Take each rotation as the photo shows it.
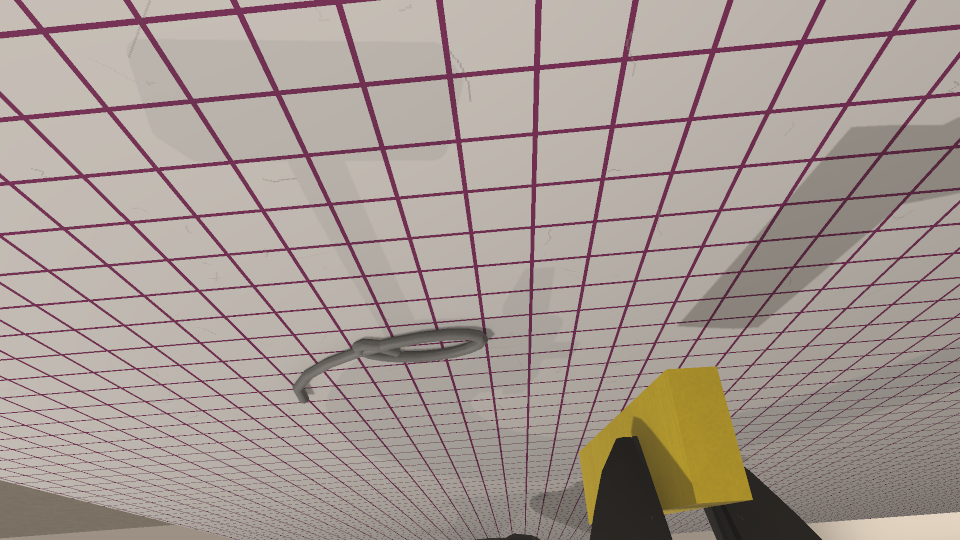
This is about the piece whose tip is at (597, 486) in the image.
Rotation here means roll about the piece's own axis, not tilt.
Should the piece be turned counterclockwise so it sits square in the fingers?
no
